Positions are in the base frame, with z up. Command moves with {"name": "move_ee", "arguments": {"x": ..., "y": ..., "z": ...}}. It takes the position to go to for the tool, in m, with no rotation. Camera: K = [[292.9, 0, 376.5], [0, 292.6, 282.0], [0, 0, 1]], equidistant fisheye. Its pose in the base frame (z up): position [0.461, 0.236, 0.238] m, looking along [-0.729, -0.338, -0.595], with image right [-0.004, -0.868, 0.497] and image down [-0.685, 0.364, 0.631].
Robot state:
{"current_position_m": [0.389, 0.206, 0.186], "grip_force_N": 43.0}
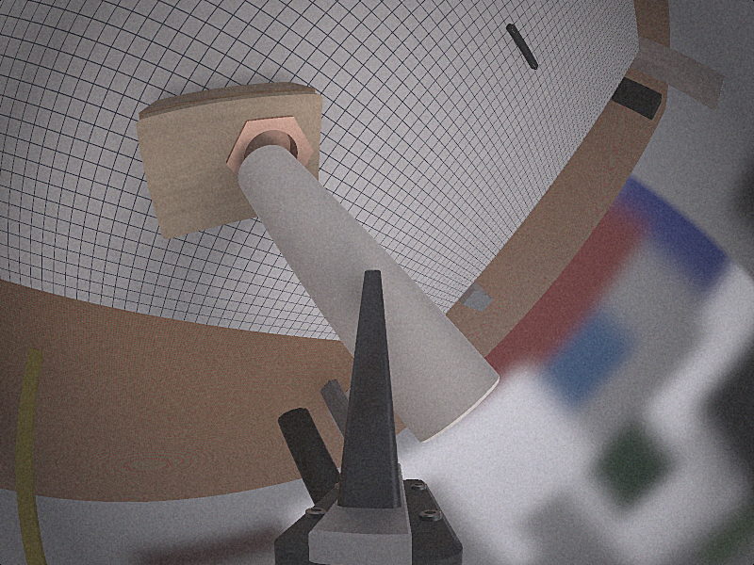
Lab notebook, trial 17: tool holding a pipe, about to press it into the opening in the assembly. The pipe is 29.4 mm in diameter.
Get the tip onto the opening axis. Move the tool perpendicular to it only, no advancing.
{"name": "move_ee", "arguments": {"x": 0.390, "y": 0.200, "z": 0.186}}
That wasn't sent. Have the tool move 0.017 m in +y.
{"name": "move_ee", "arguments": {"x": 0.389, "y": 0.223, "z": 0.186}}
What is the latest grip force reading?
43.0 N
